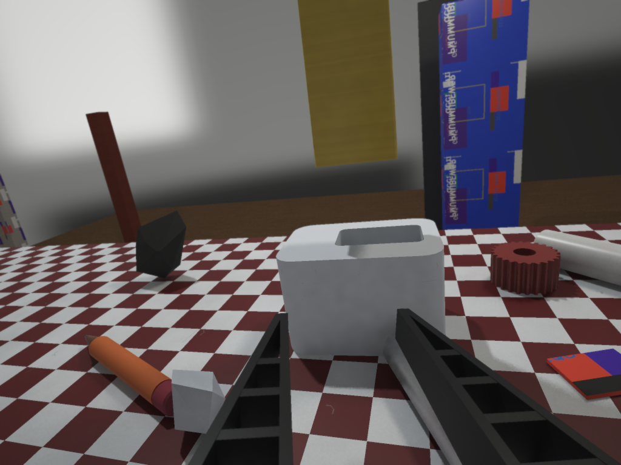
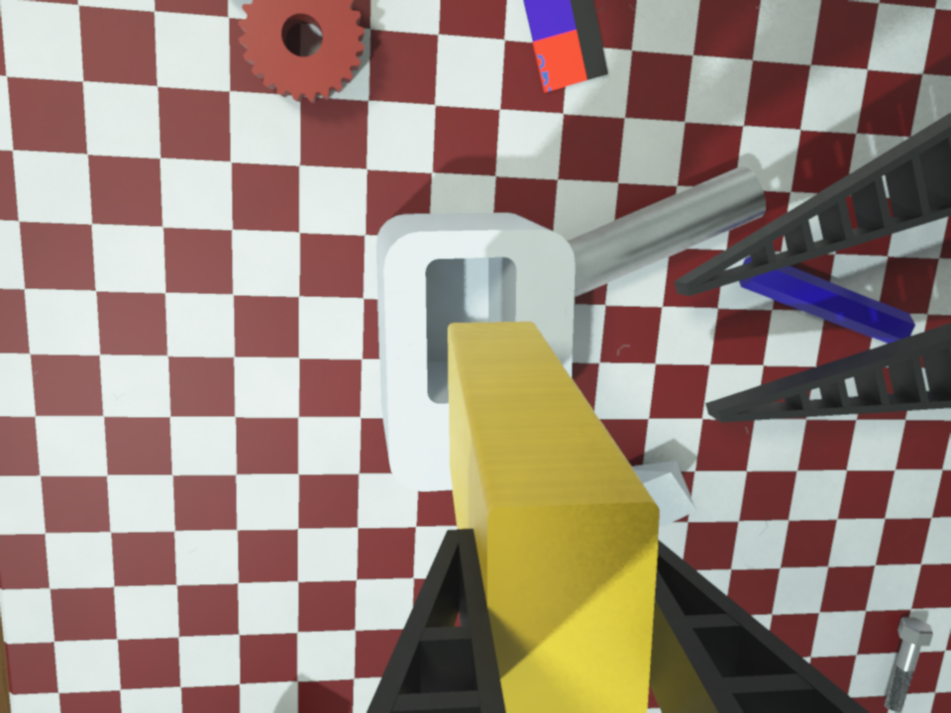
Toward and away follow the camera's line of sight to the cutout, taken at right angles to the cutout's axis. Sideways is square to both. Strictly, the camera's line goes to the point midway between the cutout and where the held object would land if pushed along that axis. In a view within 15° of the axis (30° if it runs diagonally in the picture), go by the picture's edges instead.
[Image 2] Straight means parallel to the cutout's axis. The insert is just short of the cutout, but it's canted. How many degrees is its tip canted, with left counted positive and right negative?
-4°

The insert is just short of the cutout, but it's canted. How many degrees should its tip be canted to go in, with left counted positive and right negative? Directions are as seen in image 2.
+4°

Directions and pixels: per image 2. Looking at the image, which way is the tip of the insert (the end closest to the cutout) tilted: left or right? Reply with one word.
right

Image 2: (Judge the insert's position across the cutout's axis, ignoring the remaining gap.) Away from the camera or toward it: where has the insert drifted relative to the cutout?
Away from it

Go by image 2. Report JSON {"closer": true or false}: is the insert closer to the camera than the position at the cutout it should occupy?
{"closer": false}

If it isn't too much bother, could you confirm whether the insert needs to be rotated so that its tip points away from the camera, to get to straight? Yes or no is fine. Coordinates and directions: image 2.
No

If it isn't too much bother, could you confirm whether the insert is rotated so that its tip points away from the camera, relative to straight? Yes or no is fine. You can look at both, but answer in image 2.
Yes

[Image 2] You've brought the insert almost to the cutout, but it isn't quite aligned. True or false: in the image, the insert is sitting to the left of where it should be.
True

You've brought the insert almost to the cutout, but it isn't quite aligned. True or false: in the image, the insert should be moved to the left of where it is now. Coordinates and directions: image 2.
False

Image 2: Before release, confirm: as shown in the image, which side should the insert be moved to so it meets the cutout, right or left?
Right
